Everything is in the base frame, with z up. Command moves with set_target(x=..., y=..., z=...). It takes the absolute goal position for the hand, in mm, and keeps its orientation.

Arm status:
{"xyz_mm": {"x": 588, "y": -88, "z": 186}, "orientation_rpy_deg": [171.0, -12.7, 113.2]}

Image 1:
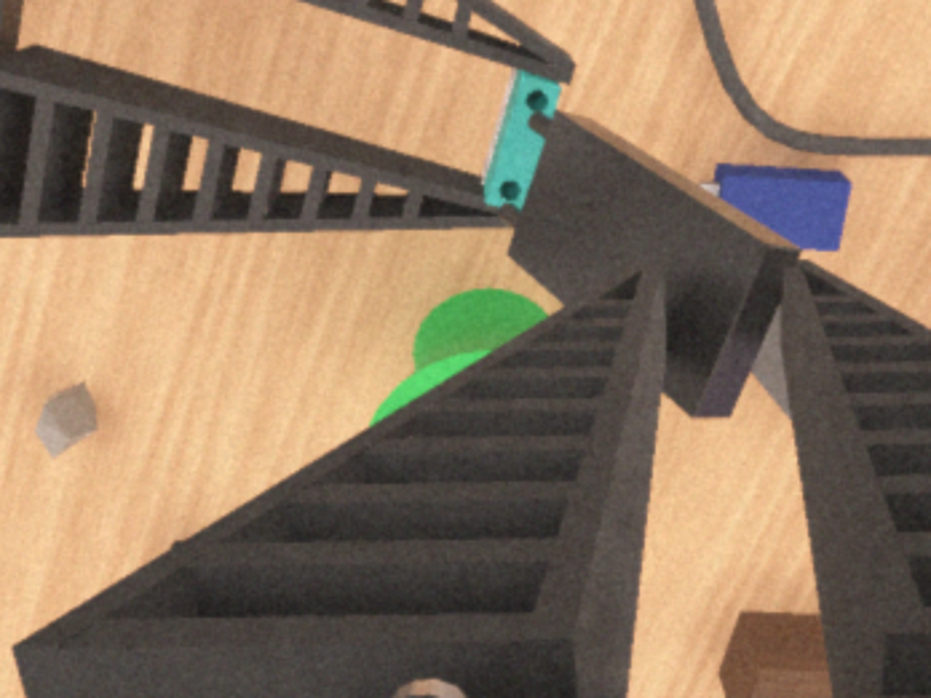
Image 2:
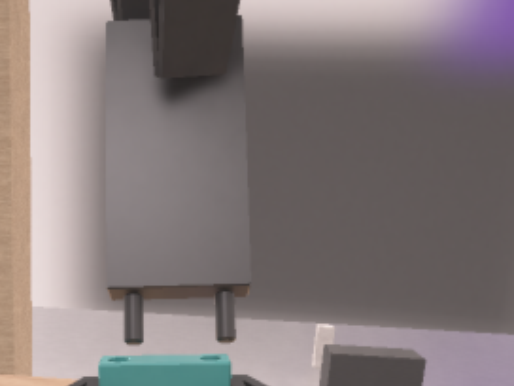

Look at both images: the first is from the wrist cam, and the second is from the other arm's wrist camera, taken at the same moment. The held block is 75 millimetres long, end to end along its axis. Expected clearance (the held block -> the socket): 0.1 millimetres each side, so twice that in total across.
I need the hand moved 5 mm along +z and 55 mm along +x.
set_target(x=643, y=-88, z=191)
